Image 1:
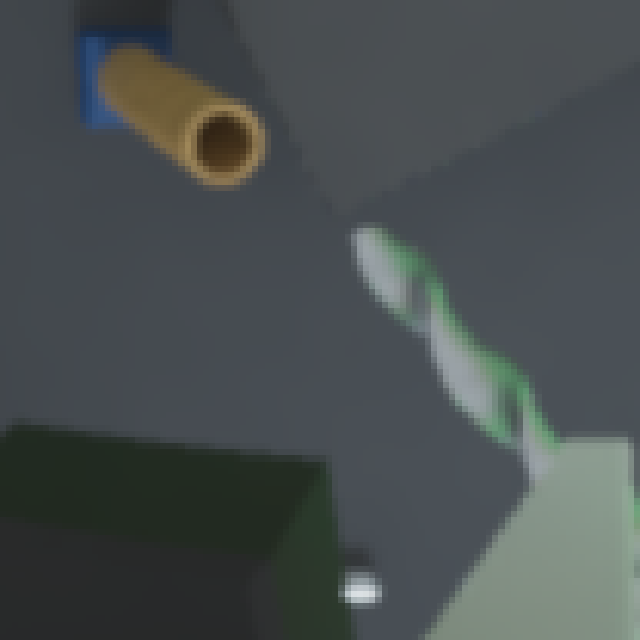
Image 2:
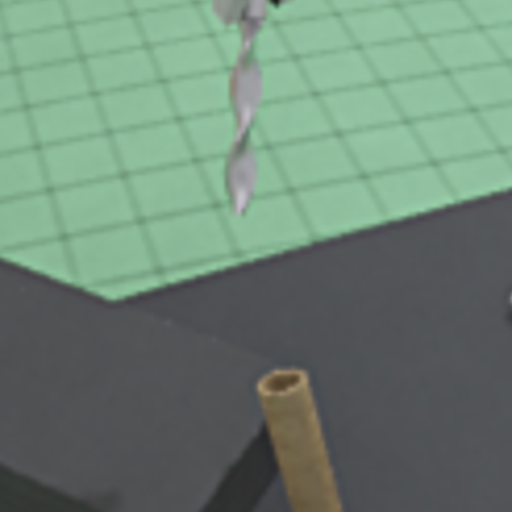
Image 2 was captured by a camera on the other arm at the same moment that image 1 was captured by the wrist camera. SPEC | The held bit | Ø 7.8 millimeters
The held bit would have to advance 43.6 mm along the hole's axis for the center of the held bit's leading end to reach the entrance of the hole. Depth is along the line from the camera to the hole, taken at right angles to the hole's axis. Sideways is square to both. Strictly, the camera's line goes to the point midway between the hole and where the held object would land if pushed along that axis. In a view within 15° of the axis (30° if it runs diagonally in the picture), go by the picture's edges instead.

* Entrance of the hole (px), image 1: (224, 144)
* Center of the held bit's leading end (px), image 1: (378, 242)
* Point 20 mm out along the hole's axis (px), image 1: (277, 179)
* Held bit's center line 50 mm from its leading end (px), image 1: (614, 533)
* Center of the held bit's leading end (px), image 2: (238, 212)
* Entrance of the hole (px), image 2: (281, 382)
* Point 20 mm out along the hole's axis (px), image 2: (261, 309)
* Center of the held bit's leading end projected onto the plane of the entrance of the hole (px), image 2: (282, 375)
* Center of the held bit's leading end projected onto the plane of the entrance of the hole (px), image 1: (242, 155)
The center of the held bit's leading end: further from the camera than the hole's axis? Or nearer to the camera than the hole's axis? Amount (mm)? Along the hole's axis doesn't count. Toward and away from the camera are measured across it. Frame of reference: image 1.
Further, 3 mm
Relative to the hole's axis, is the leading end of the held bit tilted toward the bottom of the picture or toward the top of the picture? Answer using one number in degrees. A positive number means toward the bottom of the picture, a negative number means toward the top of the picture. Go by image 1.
-16
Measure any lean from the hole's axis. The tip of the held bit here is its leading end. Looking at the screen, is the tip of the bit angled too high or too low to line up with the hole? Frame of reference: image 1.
Too high
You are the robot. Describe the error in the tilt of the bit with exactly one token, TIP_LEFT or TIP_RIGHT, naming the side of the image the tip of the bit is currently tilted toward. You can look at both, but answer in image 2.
TIP_LEFT
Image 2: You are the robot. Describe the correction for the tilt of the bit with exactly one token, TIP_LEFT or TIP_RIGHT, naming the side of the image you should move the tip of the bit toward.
TIP_RIGHT
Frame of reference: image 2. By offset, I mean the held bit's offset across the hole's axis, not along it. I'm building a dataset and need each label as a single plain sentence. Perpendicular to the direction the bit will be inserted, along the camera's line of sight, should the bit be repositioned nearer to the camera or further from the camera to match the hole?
It should be repositioned nearer to the camera.
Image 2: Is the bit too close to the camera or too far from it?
Too far
